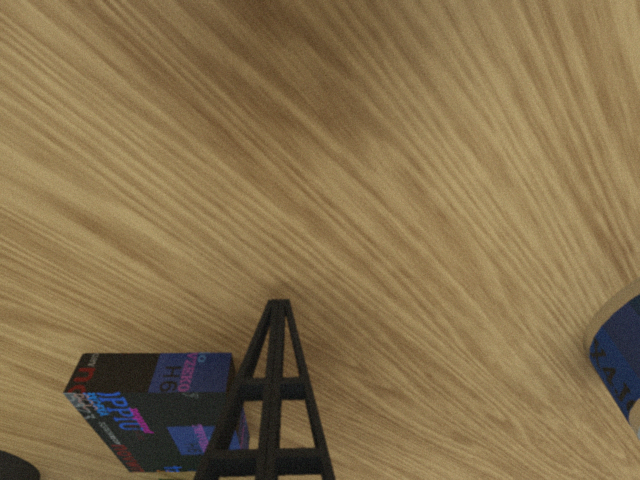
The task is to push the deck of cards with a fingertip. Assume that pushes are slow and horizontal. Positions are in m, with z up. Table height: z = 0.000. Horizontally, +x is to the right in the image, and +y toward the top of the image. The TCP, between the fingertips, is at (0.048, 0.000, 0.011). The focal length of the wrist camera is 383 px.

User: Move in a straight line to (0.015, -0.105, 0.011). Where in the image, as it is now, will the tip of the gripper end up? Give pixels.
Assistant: (226, 443)

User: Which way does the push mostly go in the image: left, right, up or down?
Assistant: down

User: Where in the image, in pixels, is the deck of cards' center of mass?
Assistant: (174, 419)

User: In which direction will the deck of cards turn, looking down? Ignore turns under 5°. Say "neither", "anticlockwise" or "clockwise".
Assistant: clockwise
